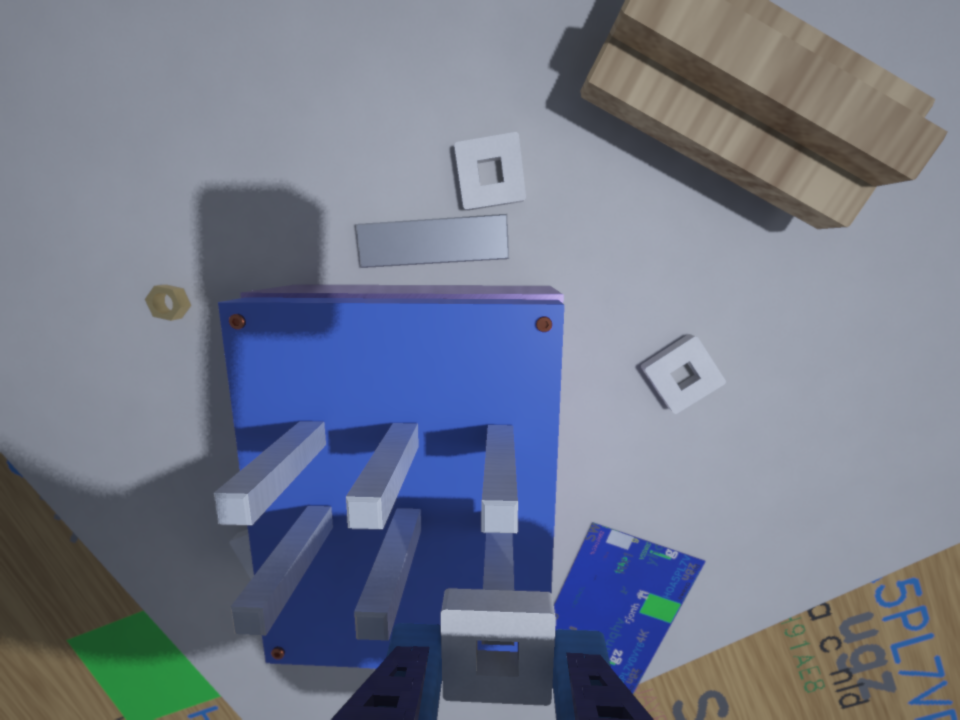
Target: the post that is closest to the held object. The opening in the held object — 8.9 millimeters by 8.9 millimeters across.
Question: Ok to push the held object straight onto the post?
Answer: Yes. It's lined up and straight, so slide it straight on.
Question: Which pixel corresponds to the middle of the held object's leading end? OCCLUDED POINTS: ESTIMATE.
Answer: (497, 634)
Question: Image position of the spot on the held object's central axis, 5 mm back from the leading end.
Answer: (497, 653)
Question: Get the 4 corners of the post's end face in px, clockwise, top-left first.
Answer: (484, 622), (511, 623), (511, 645), (484, 644)
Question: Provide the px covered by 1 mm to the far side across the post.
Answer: 3.8
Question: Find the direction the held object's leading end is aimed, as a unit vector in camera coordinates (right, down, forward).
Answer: [0.05, -0.23, 0.97]
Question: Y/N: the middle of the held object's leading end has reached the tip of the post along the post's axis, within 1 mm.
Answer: Yes
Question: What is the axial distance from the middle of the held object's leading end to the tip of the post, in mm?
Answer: 0.2
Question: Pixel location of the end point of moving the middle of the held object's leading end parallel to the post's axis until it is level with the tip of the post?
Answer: (497, 633)
